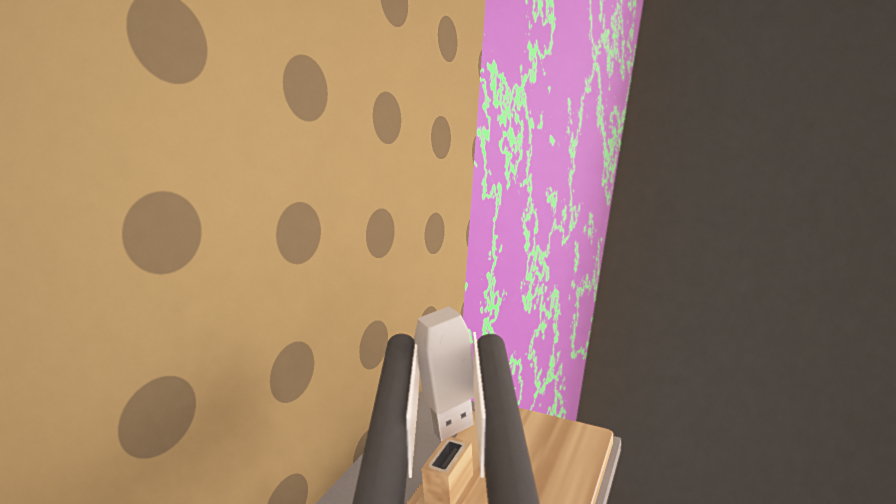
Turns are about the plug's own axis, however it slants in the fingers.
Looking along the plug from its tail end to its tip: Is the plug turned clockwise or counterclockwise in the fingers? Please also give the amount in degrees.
Counterclockwise, 30°

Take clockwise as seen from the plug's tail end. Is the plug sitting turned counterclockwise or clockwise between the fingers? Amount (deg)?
Counterclockwise, 30°

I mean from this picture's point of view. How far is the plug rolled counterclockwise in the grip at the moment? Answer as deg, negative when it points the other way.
+30
